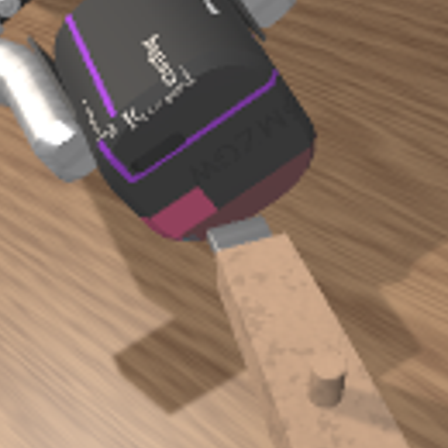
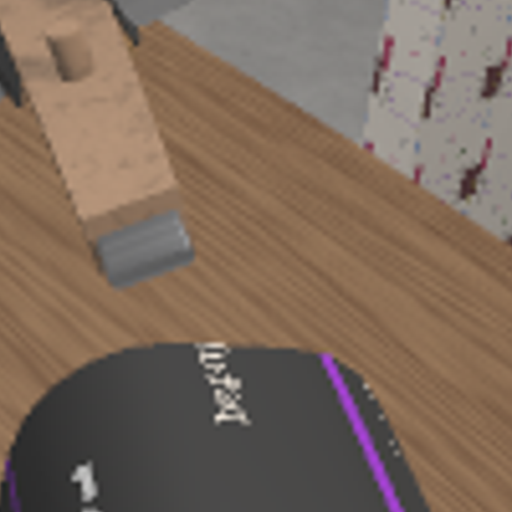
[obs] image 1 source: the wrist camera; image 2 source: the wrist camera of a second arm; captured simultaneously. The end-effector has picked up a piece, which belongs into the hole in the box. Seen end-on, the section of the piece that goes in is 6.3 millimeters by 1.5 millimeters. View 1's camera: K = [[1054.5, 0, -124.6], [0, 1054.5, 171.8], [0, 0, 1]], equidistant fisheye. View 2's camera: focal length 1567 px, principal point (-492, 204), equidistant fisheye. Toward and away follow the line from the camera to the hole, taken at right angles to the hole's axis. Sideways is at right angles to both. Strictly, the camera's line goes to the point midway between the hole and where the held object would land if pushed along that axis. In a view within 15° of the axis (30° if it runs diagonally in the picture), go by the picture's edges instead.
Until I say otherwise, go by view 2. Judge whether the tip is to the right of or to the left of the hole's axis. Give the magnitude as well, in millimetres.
left, 3 mm
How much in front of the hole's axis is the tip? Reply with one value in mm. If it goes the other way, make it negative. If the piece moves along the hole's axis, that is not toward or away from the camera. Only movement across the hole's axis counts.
3
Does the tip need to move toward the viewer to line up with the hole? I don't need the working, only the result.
no
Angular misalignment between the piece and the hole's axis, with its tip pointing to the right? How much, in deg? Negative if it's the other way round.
-1
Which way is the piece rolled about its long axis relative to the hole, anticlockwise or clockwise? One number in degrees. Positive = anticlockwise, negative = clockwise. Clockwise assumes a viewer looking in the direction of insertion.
-27
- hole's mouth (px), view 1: (158, 153)
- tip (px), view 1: (235, 227)
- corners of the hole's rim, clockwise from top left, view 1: (128, 164), (178, 129), (188, 141), (138, 175)
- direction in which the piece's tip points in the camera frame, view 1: [-0.09, -0.63, 0.77]
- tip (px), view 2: (152, 269)
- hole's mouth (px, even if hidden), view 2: (268, 438)
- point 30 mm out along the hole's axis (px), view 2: (164, 188)
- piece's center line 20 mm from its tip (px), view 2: (99, 128)
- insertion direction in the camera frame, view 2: [-0.13, 0.51, -0.85]
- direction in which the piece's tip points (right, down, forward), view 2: [-0.13, 0.52, -0.84]
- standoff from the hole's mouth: 17 mm
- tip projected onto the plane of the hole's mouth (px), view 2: (208, 422)
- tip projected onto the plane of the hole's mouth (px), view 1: (184, 127)
